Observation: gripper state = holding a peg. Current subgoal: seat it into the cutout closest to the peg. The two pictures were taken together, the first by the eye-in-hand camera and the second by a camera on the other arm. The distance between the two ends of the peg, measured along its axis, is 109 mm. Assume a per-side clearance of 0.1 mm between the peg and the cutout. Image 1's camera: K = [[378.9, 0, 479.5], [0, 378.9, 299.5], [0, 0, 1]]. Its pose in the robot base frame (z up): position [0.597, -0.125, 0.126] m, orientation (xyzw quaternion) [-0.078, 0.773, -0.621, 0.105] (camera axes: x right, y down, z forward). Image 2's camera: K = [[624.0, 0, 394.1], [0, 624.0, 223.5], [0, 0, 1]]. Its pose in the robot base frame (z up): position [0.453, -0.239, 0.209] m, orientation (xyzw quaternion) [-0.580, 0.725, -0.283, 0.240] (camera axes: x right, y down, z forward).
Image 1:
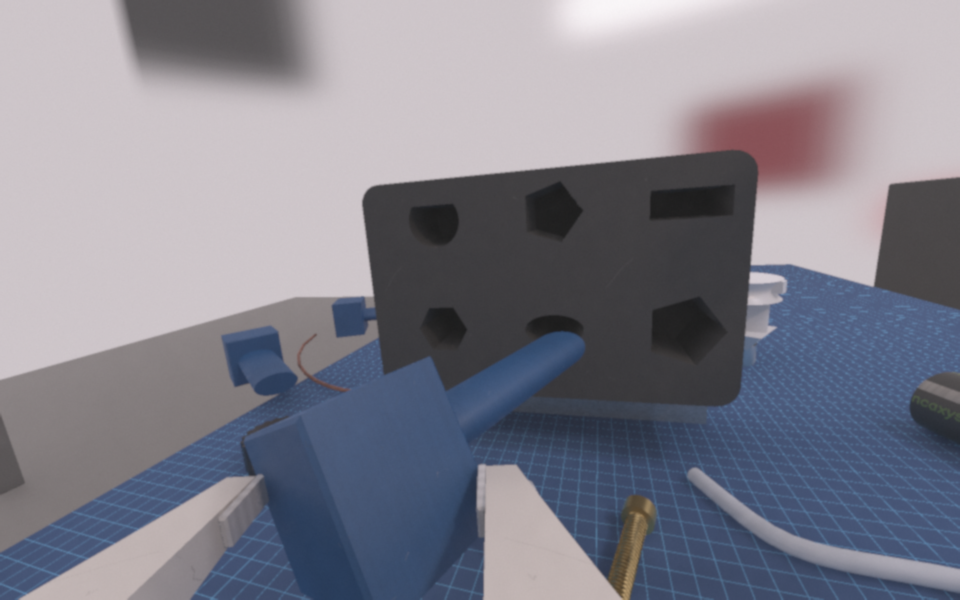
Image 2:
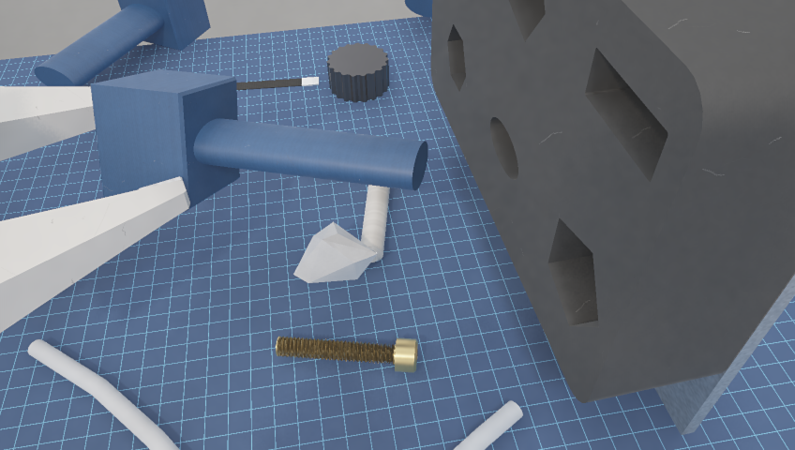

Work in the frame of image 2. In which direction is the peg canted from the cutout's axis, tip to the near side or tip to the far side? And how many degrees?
near side, 20 degrees
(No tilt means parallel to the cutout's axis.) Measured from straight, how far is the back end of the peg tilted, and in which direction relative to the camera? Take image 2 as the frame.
20°, away from the camera
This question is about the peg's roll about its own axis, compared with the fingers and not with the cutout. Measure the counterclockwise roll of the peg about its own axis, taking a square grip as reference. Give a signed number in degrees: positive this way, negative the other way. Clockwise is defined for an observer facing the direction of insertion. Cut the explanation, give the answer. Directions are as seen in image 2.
26
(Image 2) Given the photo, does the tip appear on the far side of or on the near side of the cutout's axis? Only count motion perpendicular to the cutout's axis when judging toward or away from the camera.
near side
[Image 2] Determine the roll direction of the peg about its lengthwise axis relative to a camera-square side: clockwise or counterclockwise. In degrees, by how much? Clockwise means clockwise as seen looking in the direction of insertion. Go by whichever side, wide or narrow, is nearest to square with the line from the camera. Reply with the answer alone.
clockwise, 16 degrees
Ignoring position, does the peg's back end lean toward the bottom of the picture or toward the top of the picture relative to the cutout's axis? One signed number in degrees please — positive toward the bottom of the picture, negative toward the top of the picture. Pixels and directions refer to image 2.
-15
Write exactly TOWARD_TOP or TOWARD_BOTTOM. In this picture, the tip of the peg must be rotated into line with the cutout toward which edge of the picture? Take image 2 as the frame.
TOWARD_TOP
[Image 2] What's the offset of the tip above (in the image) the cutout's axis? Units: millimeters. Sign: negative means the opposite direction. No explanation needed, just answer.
-1.6
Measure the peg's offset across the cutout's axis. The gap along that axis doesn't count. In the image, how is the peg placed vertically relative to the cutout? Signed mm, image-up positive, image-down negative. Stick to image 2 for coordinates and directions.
-1.6 mm
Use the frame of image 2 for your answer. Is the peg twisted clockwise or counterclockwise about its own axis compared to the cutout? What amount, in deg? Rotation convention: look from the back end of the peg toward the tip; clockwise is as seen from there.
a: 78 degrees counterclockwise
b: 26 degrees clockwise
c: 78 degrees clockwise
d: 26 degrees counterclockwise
d
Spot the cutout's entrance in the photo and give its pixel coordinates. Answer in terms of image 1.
[554, 330]
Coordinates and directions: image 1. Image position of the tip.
[555, 351]
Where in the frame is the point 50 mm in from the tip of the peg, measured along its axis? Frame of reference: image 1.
[479, 401]
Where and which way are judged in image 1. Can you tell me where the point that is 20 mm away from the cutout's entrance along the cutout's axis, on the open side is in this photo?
[551, 343]
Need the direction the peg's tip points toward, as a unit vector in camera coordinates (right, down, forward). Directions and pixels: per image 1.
[0.64, -0.22, 0.74]
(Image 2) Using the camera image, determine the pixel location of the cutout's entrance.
[503, 147]
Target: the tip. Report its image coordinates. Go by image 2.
[420, 165]
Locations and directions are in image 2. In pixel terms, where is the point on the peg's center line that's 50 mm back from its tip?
[281, 149]
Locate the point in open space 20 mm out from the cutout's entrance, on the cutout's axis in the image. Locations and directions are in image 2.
[448, 156]
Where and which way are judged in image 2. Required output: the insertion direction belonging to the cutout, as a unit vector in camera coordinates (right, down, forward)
[0.98, -0.17, 0.13]
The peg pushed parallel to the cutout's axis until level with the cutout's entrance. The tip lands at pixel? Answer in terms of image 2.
[506, 152]
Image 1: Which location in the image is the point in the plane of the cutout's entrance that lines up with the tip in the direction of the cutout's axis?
[559, 330]
